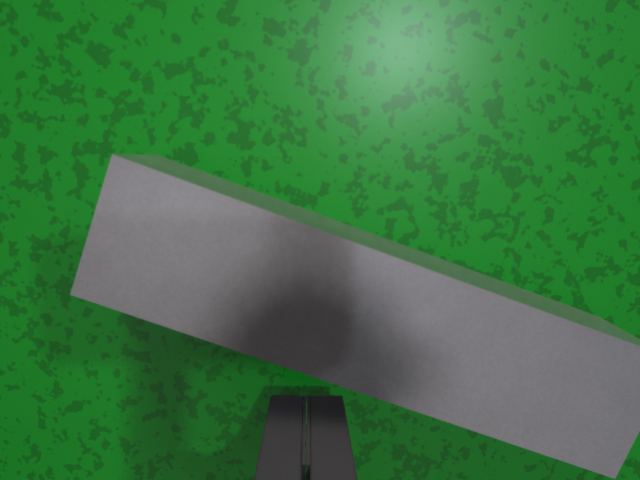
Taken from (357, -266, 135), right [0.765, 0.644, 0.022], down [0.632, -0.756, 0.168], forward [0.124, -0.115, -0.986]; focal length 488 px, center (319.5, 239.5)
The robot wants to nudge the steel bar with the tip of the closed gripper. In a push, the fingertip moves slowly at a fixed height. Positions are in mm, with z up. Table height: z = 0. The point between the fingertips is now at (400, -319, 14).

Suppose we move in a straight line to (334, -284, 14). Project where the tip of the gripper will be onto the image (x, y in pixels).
(189, 153)

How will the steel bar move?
It slides, and turns clockwise by about 30° (seen from above).
